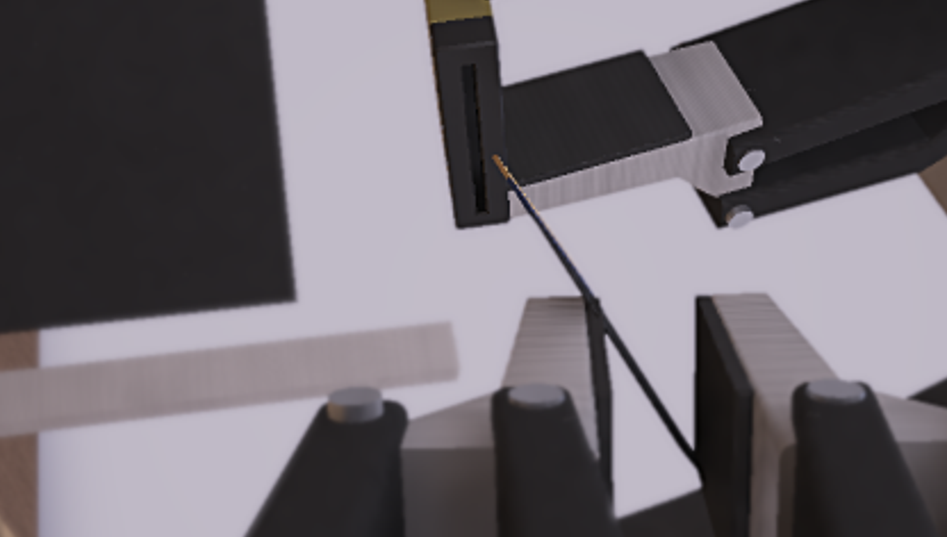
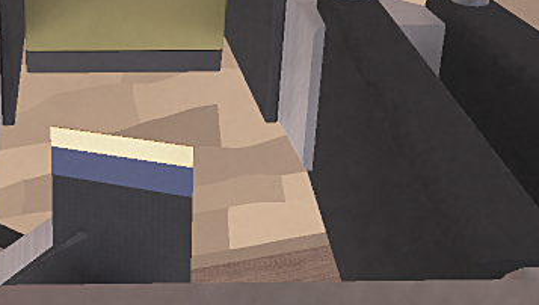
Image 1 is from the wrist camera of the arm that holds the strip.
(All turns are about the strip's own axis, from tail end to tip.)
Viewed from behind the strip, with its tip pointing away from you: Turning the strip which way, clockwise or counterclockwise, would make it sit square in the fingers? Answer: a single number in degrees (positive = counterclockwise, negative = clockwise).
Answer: -21
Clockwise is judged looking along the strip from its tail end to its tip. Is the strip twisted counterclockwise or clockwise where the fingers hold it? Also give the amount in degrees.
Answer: counterclockwise, 21°
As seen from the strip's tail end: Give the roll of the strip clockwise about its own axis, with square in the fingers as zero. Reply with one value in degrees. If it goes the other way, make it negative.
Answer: -21
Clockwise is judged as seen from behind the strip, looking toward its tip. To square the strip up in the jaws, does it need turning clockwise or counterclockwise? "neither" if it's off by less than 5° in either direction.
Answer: clockwise
